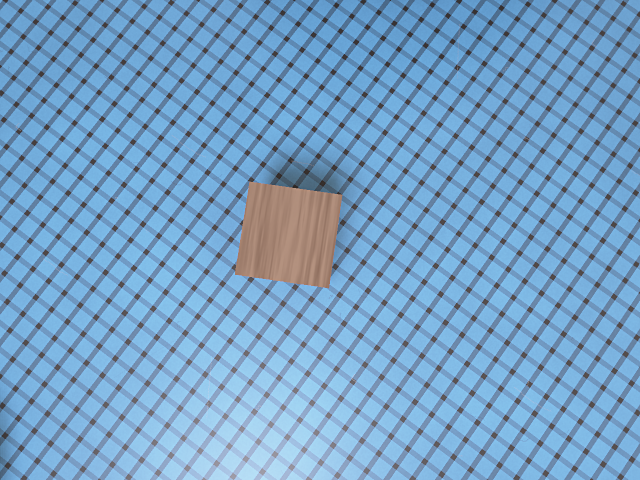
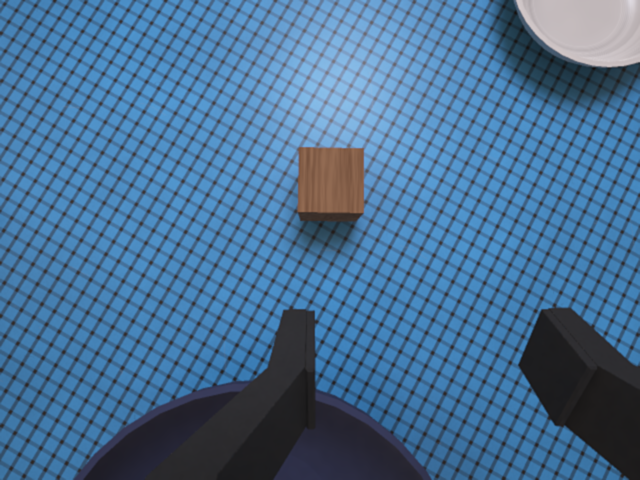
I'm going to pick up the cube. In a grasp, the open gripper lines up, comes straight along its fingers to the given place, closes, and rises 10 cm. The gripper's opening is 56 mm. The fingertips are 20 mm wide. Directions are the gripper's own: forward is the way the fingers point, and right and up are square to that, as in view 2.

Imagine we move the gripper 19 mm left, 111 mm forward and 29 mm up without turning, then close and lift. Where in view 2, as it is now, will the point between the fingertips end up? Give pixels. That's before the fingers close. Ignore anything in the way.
(333, 126)

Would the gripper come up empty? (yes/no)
yes

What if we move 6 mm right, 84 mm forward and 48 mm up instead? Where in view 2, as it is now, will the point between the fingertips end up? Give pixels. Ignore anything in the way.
(400, 92)
